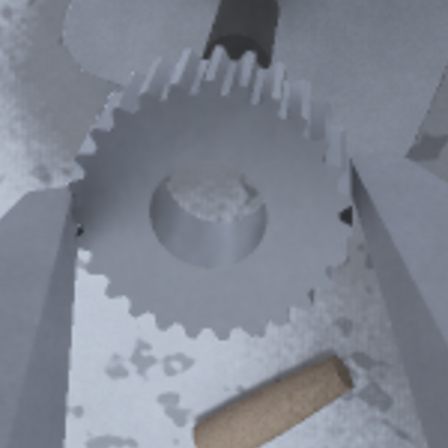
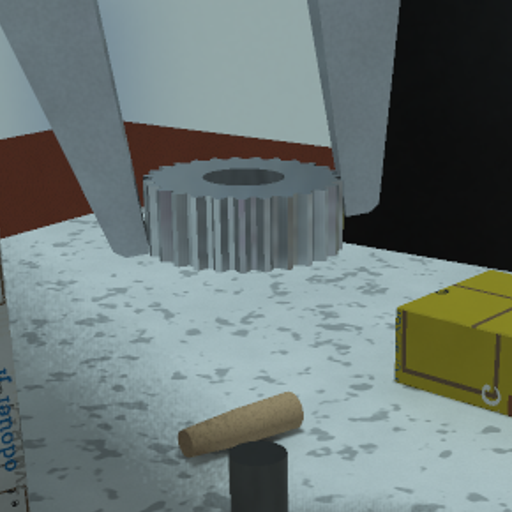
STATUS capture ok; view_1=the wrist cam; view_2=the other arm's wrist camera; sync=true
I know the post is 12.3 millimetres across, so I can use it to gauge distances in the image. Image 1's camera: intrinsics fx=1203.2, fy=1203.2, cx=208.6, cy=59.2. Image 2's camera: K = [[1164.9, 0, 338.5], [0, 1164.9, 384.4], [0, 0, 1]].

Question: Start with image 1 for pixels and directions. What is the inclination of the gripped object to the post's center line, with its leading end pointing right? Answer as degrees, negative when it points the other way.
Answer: 1
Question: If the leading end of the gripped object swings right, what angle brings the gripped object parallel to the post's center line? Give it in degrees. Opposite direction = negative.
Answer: -1
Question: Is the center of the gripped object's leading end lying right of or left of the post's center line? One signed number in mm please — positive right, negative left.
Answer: 1.3
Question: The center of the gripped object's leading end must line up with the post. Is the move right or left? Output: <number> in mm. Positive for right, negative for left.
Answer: -1.3
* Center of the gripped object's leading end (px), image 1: (218, 173)
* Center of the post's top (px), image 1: (235, 67)
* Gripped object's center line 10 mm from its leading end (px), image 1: (210, 204)
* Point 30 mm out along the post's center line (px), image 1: (219, 133)
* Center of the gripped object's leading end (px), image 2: (245, 245)
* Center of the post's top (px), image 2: (257, 453)
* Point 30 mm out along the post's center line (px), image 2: (254, 317)
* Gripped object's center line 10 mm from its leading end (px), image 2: (244, 194)
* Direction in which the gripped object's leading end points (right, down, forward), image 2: [-0.01, 0.93, 0.38]
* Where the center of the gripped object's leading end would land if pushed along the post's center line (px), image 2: (251, 453)
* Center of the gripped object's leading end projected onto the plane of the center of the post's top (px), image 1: (242, 67)
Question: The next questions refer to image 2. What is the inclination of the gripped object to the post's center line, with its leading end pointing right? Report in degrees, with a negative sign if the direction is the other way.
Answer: -1
